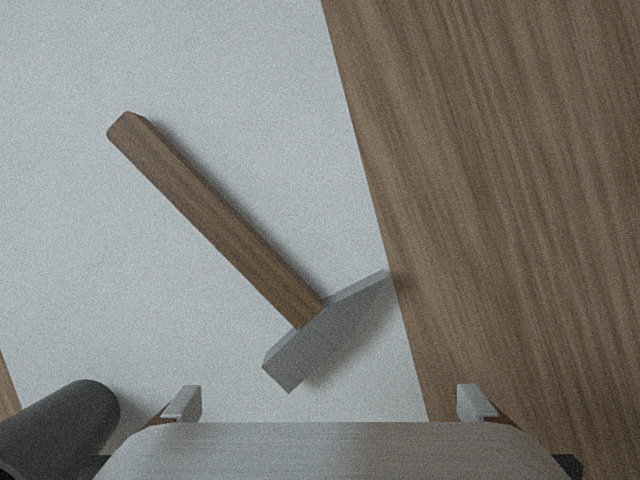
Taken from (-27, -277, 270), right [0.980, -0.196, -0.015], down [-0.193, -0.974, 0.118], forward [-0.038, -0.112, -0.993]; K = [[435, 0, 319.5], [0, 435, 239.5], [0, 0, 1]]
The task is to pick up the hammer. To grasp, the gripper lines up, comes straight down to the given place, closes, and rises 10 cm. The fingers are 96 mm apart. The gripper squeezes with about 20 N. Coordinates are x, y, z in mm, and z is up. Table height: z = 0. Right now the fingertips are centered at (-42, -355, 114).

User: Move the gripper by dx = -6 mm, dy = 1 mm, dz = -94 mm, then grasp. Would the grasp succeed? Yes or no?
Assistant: Yes

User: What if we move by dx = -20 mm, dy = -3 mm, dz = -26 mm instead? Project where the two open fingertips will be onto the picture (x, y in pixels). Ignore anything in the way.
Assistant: (176, 384) and (393, 383)

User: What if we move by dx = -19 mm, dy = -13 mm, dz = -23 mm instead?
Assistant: (181, 410) and (401, 410)

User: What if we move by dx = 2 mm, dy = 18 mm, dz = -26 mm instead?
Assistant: (215, 330) and (437, 329)

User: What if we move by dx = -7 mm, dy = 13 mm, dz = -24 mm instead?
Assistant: (196, 347) and (419, 346)

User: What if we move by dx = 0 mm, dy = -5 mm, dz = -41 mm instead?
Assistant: (228, 367) and (432, 366)

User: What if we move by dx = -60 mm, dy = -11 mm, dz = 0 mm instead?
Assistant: (57, 455) and (305, 454)

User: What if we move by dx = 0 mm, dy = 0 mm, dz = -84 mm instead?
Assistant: (244, 328) and (412, 327)
